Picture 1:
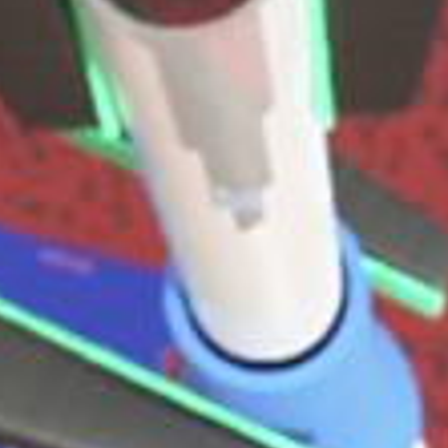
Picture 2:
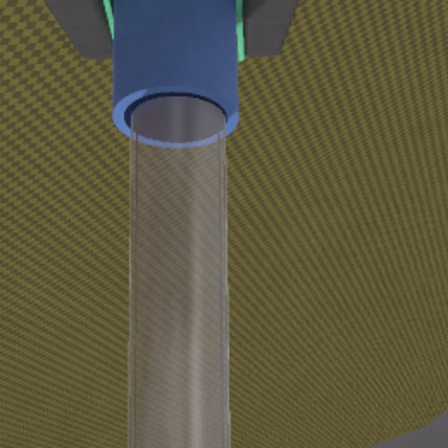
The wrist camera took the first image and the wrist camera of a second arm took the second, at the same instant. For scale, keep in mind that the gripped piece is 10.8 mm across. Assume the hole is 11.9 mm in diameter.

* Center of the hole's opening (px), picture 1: (266,290)
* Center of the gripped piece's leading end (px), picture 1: (264,283)
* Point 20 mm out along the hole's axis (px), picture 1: (248,217)
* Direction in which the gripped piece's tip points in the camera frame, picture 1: [-0.01, 0.02, 1.00]
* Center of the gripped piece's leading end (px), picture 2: (178,120)
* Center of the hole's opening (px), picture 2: (175,118)
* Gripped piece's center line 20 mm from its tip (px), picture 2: (178,284)
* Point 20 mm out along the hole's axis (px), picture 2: (176,282)
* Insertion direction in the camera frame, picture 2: [-0.03, -0.97, 0.25]
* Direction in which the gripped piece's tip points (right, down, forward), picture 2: [-0.02, -0.97, 0.25]
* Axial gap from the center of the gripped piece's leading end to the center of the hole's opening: 0.0004 m
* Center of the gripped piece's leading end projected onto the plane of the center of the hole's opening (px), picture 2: (178,117)
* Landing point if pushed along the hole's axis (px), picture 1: (264,285)
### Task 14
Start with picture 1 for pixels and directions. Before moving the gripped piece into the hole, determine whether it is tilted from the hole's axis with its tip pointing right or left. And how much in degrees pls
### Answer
0°
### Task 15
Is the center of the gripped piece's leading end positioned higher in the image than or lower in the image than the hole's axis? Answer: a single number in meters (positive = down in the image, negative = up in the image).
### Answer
-0.0004
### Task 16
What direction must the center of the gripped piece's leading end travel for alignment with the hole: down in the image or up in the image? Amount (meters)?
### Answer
Down, 0.0004 m
